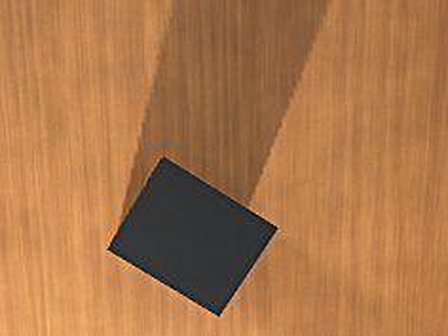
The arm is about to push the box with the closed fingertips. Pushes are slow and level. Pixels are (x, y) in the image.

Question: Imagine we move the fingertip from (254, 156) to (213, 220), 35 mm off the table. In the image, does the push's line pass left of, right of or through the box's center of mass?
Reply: Right of it

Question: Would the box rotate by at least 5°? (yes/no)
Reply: yes
